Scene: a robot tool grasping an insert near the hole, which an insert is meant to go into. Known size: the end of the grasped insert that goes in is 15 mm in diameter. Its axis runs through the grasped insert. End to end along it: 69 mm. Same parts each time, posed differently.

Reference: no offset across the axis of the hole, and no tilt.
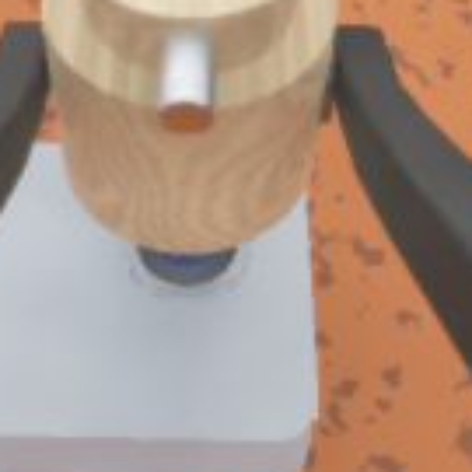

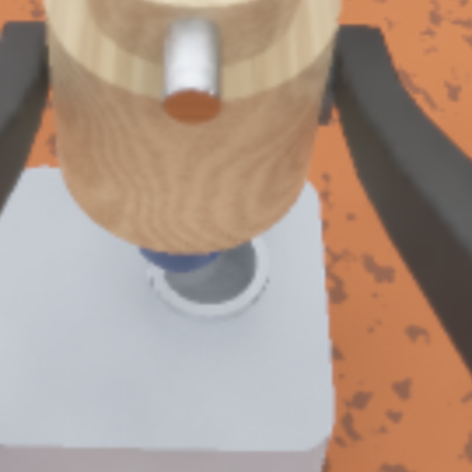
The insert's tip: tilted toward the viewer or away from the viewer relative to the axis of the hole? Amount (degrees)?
Toward, 2 degrees
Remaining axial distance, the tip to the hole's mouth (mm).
16 mm

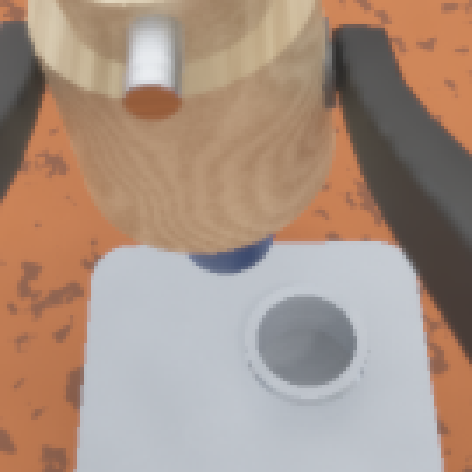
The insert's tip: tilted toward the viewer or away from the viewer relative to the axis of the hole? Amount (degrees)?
Toward, 1 degree
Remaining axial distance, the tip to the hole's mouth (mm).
23 mm

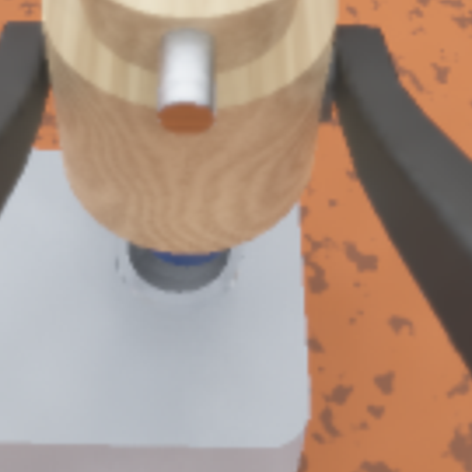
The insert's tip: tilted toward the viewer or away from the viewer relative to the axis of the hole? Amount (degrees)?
0 degrees
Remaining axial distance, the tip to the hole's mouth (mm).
4 mm

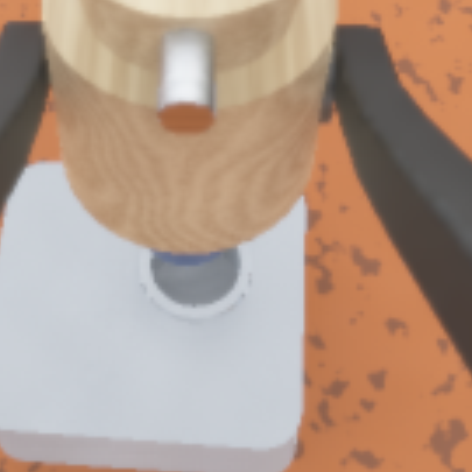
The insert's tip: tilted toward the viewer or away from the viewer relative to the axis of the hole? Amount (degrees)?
Toward, 7 degrees
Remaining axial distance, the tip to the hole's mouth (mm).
30 mm

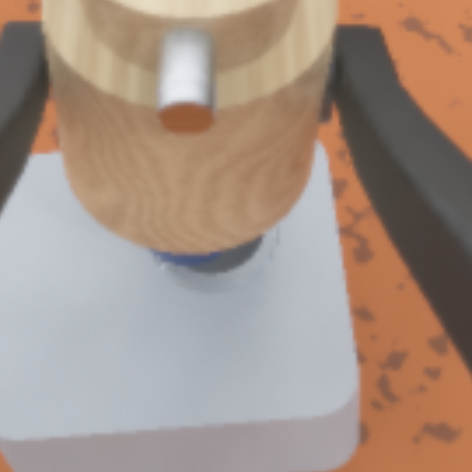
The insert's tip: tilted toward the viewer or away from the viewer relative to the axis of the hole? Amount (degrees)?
Away, 2 degrees
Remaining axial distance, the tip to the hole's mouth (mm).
4 mm

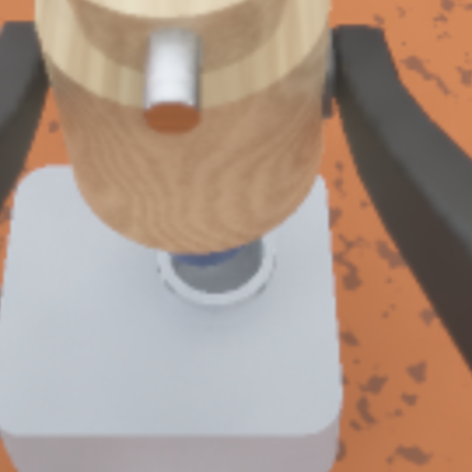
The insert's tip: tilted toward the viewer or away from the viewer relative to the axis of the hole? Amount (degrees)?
0 degrees
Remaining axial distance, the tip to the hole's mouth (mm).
17 mm

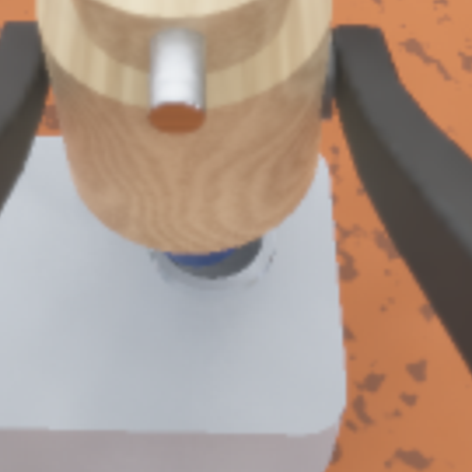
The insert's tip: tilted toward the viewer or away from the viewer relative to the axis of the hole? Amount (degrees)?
0 degrees
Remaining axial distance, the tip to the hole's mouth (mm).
2 mm
